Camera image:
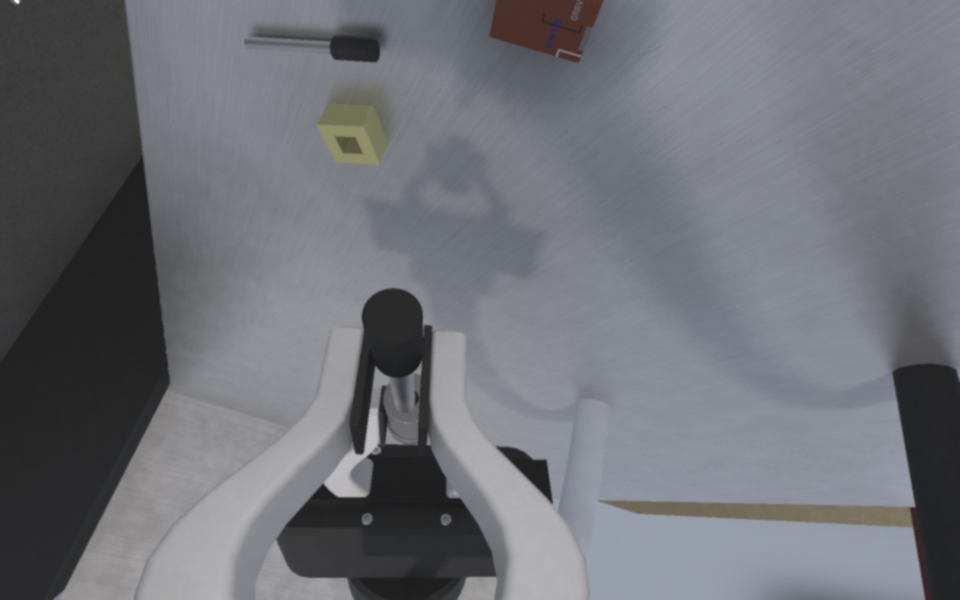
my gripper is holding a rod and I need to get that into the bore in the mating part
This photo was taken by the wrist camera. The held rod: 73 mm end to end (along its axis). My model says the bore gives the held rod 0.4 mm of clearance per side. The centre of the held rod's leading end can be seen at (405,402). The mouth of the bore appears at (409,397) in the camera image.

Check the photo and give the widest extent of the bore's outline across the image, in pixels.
20 px

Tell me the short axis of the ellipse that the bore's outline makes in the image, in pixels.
19 px

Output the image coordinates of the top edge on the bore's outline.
(409,387)

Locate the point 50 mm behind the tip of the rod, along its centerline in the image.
(398,353)

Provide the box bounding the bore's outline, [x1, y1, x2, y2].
[399, 388, 418, 407]

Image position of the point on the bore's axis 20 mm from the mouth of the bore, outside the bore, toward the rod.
(407,383)

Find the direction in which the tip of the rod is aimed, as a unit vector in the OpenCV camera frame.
[-0.10, 0.40, 0.91]

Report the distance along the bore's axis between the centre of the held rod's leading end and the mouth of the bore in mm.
Can't tell exactly when looking along the axis: roughly 24 to 44 mm. A side view would settle it.

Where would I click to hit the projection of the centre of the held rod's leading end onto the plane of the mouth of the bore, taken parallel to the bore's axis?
(407,418)

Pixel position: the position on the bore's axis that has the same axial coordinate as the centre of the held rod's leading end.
(407,378)

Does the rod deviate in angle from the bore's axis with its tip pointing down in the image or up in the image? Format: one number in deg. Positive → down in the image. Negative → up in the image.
0

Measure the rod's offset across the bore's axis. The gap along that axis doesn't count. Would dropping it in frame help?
No

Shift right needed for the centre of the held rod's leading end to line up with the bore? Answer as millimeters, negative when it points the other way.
0.2
